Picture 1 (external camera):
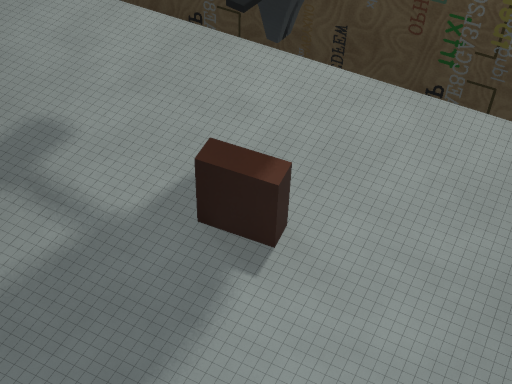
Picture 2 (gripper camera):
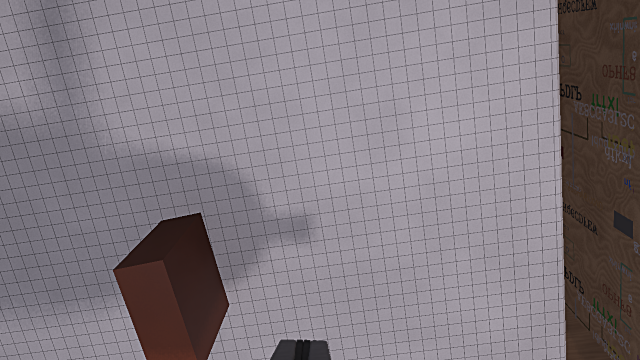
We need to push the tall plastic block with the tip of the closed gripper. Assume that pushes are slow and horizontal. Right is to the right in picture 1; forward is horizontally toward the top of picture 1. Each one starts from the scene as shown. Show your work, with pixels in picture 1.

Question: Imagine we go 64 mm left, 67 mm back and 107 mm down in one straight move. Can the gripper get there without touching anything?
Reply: Path of the gripper's tip: (278, 36) to (188, 208)
Height above the table: 116 mm to 10 mm
After 86 mm, a finger hits the tall plastic block at (222, 140).
Answer: No

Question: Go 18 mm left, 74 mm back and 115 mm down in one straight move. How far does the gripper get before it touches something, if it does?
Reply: Path of the gripper's tip: (278, 36) to (248, 222)
Height above the table: 116 mm to 1 mm
After 94 mm, a finger hits the tall plastic block at (262, 153).
Answer: About 94 mm
